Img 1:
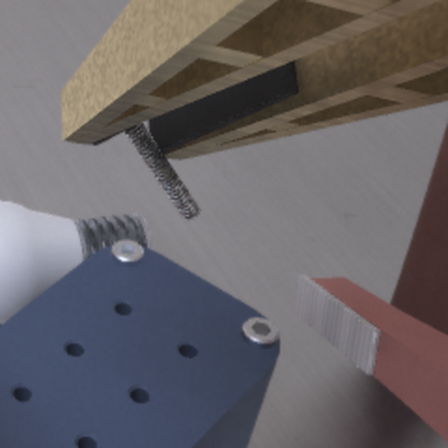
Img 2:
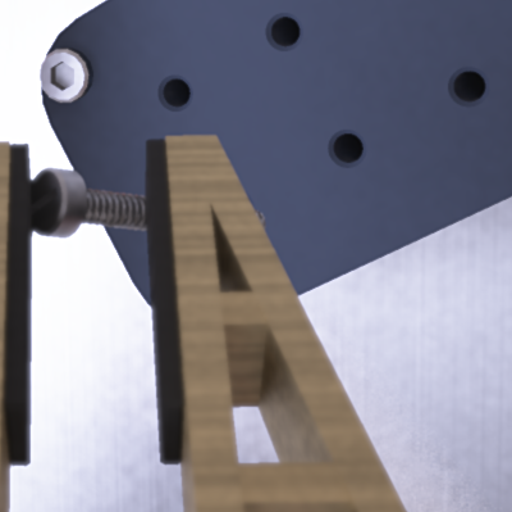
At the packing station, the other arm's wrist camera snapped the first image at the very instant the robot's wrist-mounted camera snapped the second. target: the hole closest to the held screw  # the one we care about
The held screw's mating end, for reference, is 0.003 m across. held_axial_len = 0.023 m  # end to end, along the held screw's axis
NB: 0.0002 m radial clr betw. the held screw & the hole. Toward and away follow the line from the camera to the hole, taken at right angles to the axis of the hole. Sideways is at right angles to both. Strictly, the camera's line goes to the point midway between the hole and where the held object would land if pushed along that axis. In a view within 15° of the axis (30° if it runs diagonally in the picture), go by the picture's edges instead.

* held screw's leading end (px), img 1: [191, 213]
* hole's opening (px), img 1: [140, 394]
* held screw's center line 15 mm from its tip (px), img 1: [145, 145]
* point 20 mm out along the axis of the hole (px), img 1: [154, 321]
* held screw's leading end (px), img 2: [255, 226]
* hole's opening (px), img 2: [347, 148]
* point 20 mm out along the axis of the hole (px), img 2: [300, 177]
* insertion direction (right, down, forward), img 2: [0.45, -0.17, 0.88]
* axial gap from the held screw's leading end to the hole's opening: 44 mm
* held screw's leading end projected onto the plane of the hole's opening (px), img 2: [368, 151]
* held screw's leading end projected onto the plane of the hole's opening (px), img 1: [153, 392]
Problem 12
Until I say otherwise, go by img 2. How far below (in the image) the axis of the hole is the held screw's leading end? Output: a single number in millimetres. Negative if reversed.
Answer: 0
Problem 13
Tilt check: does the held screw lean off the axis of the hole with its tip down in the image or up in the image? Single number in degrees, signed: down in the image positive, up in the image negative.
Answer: 12
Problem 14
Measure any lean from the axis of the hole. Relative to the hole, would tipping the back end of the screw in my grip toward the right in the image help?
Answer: Yes
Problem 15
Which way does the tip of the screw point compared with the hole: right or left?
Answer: Right
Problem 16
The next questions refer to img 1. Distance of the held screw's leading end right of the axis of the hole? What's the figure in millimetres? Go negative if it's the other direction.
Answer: 2
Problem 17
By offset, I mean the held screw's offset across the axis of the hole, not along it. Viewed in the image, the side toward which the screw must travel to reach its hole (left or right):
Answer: Left
